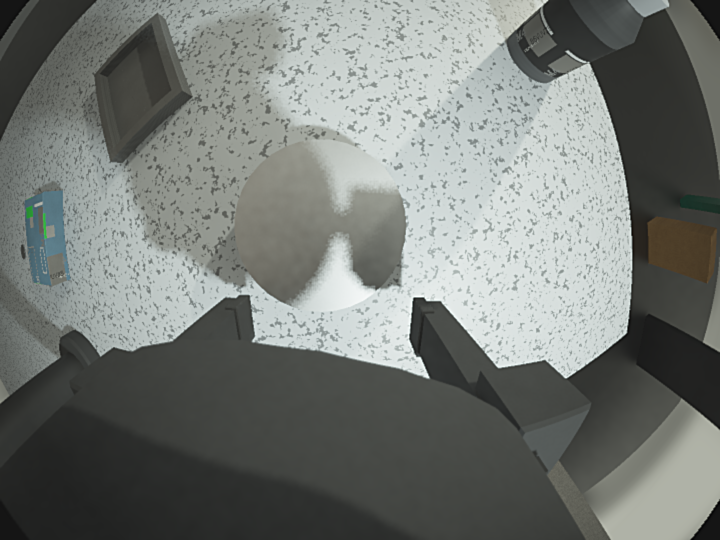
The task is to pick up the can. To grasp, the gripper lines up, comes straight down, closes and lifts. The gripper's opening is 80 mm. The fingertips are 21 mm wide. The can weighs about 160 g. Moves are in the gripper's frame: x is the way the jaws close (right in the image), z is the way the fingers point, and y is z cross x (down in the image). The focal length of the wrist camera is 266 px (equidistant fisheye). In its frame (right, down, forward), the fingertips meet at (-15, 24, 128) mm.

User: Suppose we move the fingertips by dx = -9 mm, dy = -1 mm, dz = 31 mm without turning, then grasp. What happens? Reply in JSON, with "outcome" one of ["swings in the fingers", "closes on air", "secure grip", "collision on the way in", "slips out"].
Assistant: {"outcome": "slips out"}

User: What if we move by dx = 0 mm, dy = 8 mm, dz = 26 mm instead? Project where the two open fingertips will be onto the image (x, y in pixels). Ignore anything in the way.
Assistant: (268, 311) and (400, 313)

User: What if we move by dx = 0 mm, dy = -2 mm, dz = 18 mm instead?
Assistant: (263, 300) and (403, 302)

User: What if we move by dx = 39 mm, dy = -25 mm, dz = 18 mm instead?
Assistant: (329, 262) and (471, 264)

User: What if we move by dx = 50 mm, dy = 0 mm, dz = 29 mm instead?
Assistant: (350, 299) and (475, 298)

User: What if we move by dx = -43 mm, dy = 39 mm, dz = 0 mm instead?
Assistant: (200, 368) and (327, 381)

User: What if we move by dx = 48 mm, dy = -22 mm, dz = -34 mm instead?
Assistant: (344, 302) and (538, 298)

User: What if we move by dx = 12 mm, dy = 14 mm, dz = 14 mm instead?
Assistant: (284, 330) and (423, 331)
